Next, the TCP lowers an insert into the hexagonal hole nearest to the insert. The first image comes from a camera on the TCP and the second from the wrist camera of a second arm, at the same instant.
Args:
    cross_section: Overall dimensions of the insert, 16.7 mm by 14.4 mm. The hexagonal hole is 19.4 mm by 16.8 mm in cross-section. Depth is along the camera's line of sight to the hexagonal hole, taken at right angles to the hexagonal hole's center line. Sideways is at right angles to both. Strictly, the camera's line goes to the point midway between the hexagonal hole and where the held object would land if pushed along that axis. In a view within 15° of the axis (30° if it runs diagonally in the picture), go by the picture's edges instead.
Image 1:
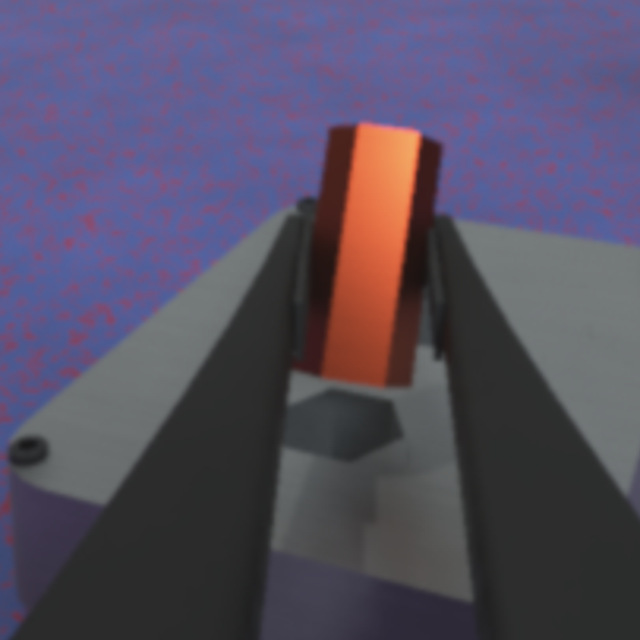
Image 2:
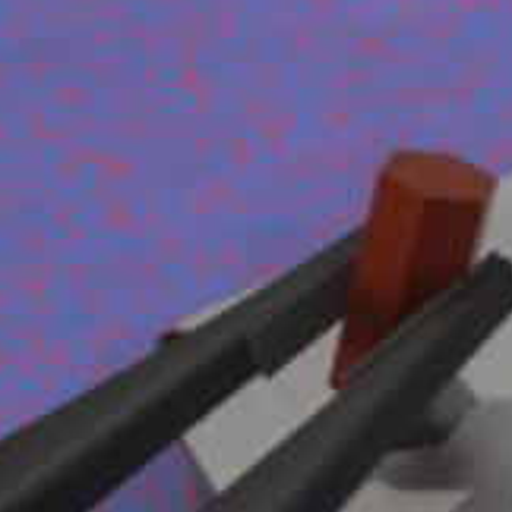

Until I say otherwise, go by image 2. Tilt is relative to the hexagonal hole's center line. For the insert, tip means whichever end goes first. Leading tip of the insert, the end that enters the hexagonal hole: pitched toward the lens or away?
Toward the lens
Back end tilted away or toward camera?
away
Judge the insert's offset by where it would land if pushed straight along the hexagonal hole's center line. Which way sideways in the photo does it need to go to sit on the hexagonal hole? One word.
right
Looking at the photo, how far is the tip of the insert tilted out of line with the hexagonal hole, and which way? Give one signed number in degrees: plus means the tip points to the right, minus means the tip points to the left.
-26°
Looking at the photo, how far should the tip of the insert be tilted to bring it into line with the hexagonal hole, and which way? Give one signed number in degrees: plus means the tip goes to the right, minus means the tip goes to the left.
26°
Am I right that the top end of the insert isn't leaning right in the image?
No
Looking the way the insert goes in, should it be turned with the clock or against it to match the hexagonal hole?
With it
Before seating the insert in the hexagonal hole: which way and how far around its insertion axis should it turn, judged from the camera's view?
clockwise 21°
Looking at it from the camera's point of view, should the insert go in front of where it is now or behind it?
behind
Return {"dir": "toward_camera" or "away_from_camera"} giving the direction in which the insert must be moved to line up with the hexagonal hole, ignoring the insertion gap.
{"dir": "away_from_camera"}
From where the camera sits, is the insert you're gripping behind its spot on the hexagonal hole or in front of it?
In front
